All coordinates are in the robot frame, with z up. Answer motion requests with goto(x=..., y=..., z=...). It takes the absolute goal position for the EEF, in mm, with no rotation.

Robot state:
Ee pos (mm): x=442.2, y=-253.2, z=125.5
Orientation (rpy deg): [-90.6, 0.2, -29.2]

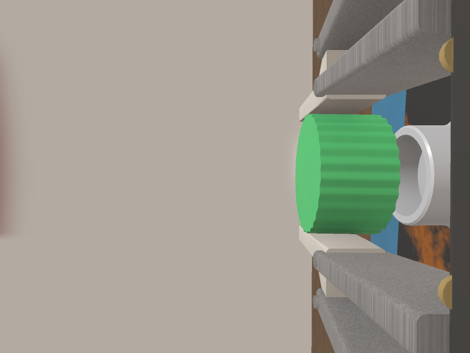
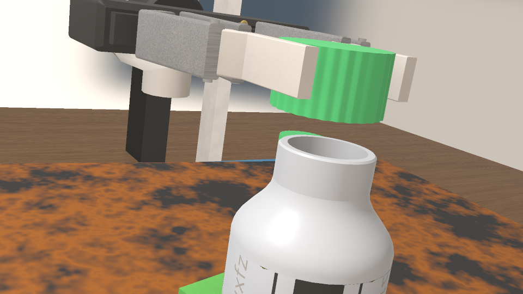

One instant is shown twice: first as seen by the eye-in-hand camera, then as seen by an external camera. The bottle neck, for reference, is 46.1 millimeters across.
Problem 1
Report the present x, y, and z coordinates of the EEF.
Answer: x=442.2, y=-253.2, z=125.5
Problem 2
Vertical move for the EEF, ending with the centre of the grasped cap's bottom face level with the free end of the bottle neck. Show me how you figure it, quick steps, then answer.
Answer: Now at x=442.2, y=-253.2, z=125.5
Move by x=0.0, y=0.0, z=-16.7
x: 442.2 + 0.0 = 442.2
y: -253.2 + 0.0 = -253.2
z: 125.5 - 16.7 = 108.8
Answer: goto(x=442.2, y=-253.2, z=108.8)
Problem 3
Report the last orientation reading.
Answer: [-90.6, 0.2, -29.2]
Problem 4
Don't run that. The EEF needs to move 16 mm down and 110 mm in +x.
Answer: goto(x=552.2, y=-253.2, z=109.5)
